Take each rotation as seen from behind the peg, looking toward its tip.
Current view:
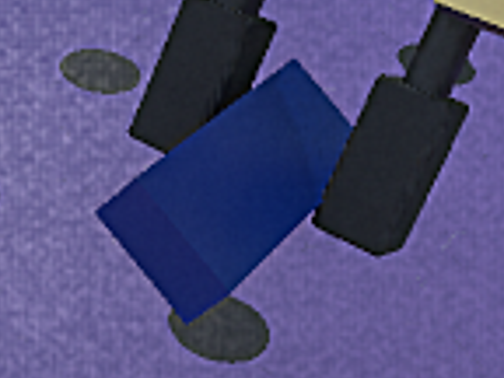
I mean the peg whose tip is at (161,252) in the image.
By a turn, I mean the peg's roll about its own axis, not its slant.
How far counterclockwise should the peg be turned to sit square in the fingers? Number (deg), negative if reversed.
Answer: -30
